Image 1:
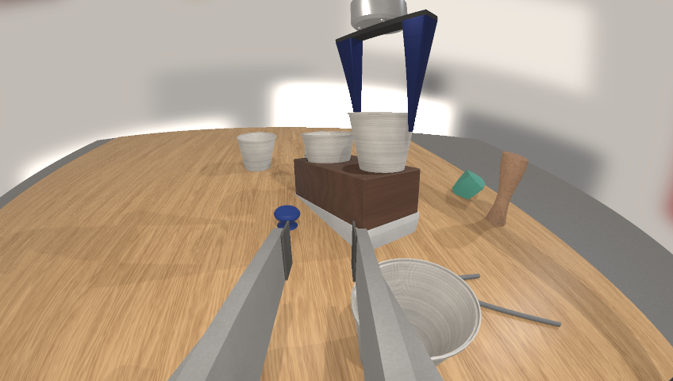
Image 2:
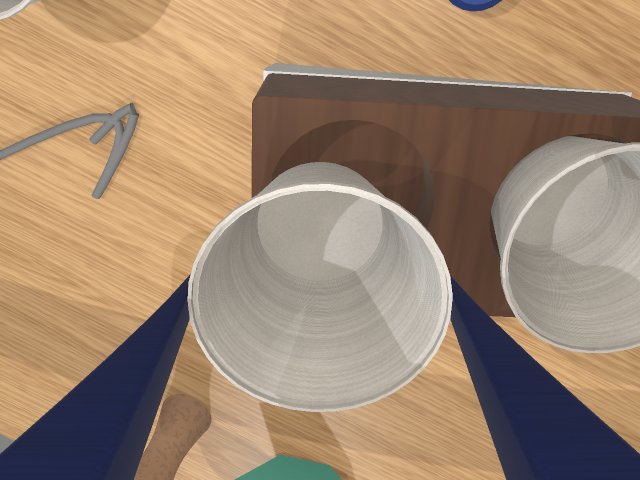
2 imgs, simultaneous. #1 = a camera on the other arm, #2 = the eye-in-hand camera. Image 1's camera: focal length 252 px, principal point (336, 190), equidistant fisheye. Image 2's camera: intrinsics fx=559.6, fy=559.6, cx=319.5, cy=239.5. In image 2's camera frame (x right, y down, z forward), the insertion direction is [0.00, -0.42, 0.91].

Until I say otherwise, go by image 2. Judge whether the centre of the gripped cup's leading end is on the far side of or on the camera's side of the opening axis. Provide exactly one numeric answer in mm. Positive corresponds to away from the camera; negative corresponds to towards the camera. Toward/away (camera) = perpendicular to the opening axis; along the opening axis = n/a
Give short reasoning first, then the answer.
Image 2: leading end at (320, 224), opening at (350, 202)
Image 1: leading end at (381, 168), opening at (369, 168)
Let g be the gap along the axis, d the offset away from image 2's camera, and s the offset to the right in image 2
s ≈ -12.0 mm
In image 2 it looks 6.5 mm out along the axis: 0.36 g + 0.93 d + 0.07 s = 6.5
In image 1 it looks 0.7 mm out along the axis: 0.98 g + 0.15 d + 0.13 s = 0.7
Solving: g = 1.2 mm, d = 7.4 mm
Final answer: 7.4
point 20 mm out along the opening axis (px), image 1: (369, 150)
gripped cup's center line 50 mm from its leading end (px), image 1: (382, 121)
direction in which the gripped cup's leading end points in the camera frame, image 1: [0.02, 0.96, 0.28]
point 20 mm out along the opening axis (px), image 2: (353, 223)
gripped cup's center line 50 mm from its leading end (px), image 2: (320, 291)
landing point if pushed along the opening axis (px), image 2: (320, 223)
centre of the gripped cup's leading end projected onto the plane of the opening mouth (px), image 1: (381, 169)
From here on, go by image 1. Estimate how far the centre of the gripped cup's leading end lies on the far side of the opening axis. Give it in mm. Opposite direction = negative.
-2.0
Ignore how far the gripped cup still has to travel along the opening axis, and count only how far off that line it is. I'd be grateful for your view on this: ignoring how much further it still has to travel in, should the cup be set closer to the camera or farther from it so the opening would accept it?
farther
